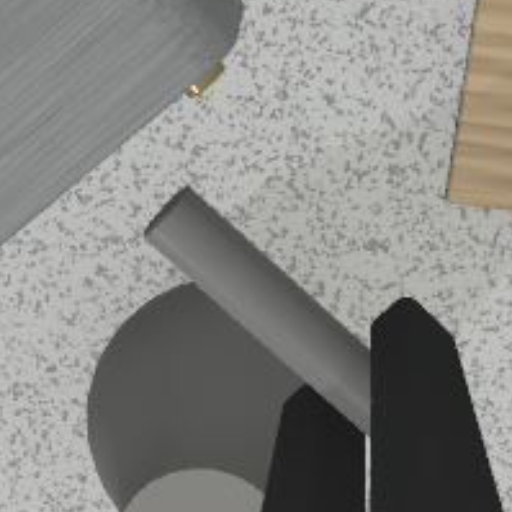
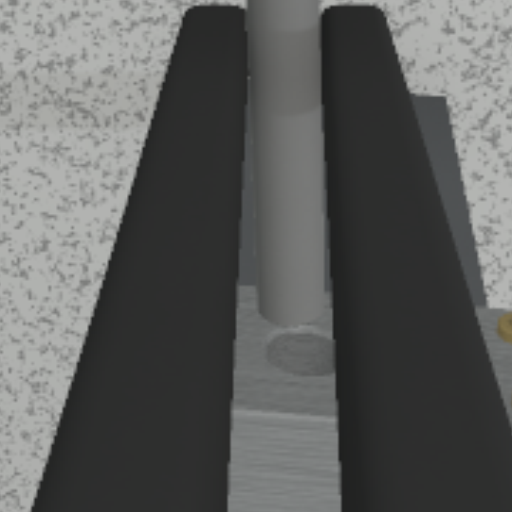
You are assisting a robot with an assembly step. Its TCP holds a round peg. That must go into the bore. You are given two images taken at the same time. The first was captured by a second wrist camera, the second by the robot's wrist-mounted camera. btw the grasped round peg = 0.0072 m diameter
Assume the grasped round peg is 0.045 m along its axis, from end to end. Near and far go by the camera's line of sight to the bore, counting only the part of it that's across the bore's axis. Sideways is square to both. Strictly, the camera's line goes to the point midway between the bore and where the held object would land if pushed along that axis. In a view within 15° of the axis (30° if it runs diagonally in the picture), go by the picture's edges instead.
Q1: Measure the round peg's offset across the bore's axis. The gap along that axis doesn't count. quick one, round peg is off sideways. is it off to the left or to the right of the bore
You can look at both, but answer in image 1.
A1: to the right
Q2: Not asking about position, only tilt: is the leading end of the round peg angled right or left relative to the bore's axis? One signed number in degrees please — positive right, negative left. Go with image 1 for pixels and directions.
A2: -5
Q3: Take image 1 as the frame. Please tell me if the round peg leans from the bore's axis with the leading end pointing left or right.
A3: Left
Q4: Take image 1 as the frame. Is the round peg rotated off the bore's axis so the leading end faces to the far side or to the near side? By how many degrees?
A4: Far side, 6°
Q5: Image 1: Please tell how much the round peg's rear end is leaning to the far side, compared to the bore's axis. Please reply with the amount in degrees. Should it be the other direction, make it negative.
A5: -6
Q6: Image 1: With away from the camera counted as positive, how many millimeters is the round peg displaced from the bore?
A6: -6.1 mm
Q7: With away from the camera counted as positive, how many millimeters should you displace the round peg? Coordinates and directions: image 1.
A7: 6.1 mm
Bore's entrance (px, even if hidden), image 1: [96, 146]
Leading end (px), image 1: [164, 210]
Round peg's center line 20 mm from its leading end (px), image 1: [303, 334]
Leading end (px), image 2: [291, 308]
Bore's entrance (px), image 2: [305, 349]
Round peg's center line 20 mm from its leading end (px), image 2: [286, 145]
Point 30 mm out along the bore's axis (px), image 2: [334, 108]
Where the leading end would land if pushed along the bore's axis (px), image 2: [283, 377]
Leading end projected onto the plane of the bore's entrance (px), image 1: [106, 147]
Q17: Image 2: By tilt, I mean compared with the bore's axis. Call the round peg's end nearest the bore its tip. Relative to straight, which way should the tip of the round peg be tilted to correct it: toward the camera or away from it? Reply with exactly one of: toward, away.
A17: toward
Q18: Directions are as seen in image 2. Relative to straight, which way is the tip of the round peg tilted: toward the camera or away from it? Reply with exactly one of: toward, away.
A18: away
